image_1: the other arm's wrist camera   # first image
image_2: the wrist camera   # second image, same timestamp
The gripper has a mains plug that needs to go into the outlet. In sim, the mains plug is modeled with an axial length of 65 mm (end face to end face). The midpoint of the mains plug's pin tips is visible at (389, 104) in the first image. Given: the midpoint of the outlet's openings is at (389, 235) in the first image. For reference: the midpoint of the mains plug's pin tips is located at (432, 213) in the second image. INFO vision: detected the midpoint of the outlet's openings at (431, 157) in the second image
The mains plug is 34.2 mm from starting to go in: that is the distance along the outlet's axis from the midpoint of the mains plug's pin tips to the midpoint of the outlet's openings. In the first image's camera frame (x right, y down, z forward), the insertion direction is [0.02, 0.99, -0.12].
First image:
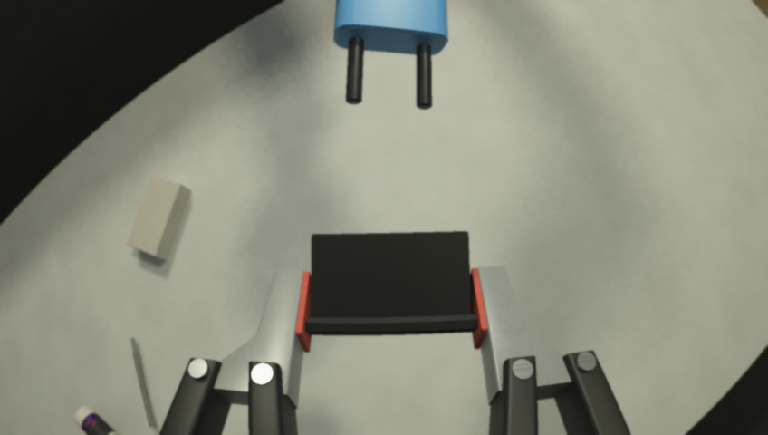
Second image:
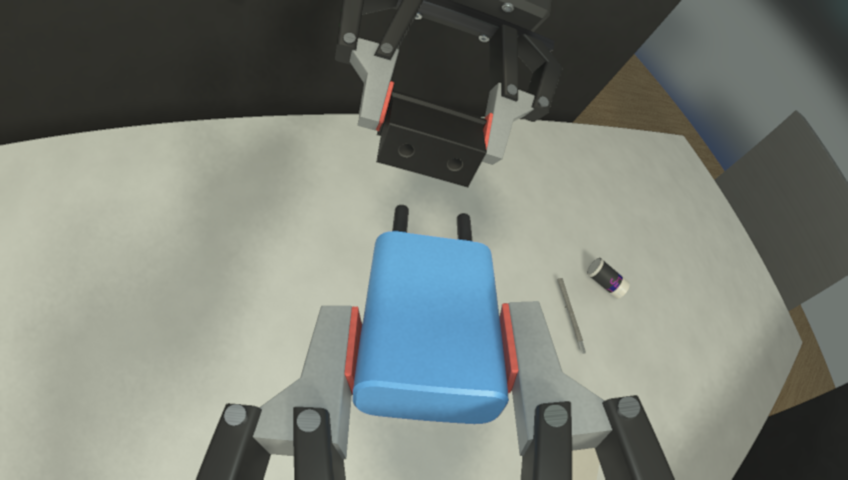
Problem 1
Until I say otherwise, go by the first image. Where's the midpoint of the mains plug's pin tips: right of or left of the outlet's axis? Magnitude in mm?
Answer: right, 0.6 mm
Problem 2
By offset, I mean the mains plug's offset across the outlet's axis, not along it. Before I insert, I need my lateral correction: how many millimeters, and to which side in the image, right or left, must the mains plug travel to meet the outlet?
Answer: 0.6 mm, left
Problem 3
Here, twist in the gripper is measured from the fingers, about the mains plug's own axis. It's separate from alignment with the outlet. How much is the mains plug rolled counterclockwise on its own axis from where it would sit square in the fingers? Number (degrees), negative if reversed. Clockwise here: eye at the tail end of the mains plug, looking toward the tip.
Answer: -10
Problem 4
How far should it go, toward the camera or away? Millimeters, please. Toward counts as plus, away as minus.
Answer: -3.6 mm
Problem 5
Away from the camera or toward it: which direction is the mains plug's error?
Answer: Toward the camera.
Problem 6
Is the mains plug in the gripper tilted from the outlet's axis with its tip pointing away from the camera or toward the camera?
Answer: away
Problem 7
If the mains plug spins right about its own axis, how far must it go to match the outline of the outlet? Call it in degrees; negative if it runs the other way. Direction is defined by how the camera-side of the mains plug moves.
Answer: -10
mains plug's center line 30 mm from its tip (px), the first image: (391, 9)
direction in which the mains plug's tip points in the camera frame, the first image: [-0.02, 1.00, -0.03]
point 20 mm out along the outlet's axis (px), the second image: (430, 192)
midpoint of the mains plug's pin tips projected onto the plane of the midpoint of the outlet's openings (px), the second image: (432, 149)
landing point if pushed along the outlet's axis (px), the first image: (392, 234)
